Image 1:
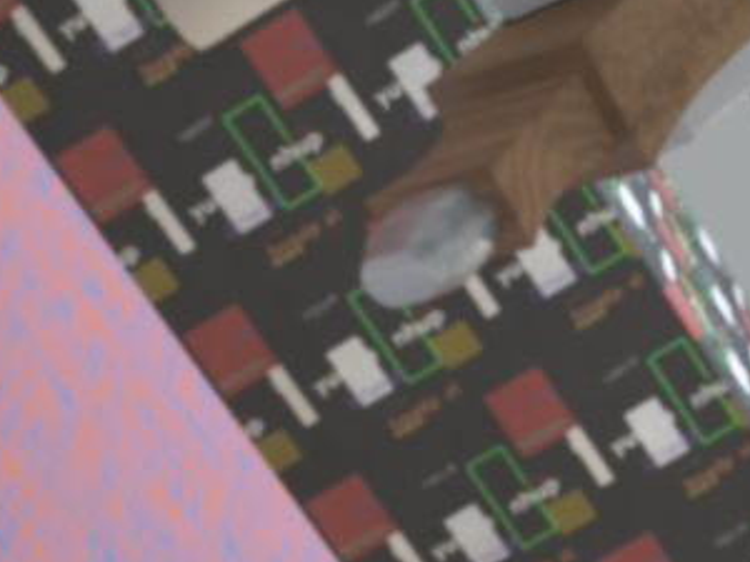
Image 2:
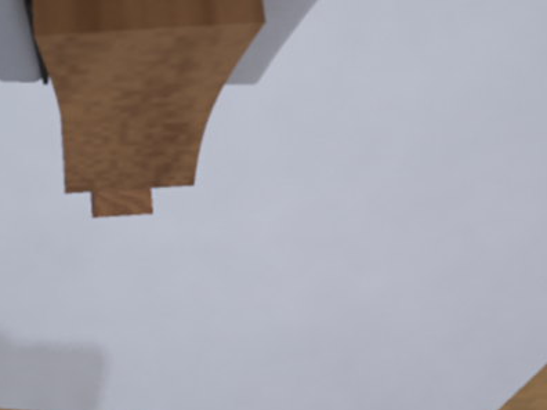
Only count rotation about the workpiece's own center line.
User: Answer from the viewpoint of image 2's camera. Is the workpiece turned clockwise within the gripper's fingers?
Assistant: No

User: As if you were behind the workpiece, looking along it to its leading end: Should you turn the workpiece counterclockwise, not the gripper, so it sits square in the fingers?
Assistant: No

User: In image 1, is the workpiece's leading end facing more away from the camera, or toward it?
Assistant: Toward

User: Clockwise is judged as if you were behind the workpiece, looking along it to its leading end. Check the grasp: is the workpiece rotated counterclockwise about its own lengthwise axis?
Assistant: Yes
